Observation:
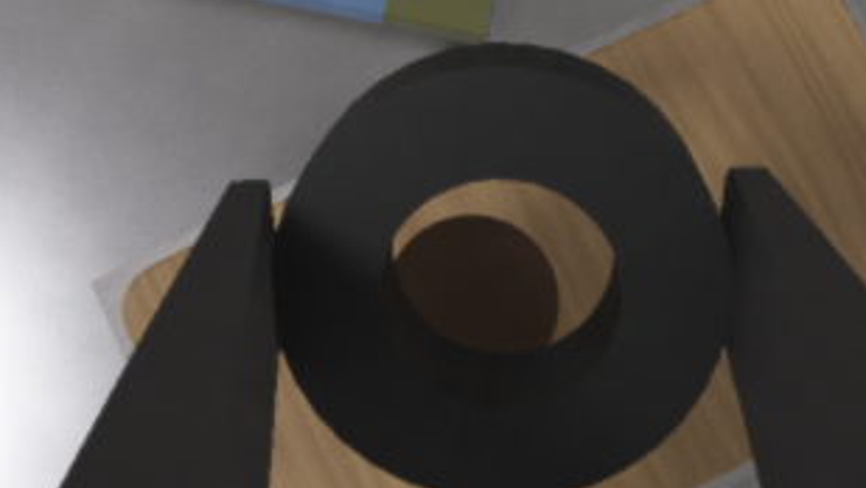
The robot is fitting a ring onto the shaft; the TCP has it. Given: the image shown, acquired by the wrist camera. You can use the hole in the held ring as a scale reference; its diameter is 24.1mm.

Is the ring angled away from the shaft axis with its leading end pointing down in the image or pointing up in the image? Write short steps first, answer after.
Leading end at (503, 251)
10 mm back along its center line: (501, 282)
If it were straight, that would be at (506, 236)
The difference has a component of 43.8 px down in the image
At about 9.74 px/mm, that's 43.8 / 9.74 = 4.5 mm
Its rear end leans asin(4.5 / 10) = 27° that way, so its leading end points up in the image
=> Up

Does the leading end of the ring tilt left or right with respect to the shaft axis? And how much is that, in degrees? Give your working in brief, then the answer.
Leading end at (503, 251)
10 mm back along its center line: (501, 282)
If it were straight, that would be at (506, 236)
The difference has a component of 4.9 px left
At about 9.83 px/mm, that's 4.9 / 9.83 = 0.5 mm
Its rear end leans asin(0.5 / 10) = 3° that way, so its leading end points right
=> Right, 3 degrees

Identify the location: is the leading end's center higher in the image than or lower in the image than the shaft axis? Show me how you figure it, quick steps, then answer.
Leading end at (503, 251), shaft at (471, 301)
Gap along the axis ≈ 16.1 mm
Pushed straight on, it lands at (500, 270)
Its miss has a component of 30.3 px up in the image
Scale that way ≈ 8.2 px/mm
Offset = 30.3 / 8.2 = 3.7 mm
=> Higher

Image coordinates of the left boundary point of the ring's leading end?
(295, 249)

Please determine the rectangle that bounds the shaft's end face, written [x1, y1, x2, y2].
[383, 214, 559, 389]

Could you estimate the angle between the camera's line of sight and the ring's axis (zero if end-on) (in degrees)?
18 degrees

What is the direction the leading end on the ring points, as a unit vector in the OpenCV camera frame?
[0.08, -0.37, 0.93]

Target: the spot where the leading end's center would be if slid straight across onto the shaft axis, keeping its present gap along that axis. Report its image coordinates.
(471, 285)
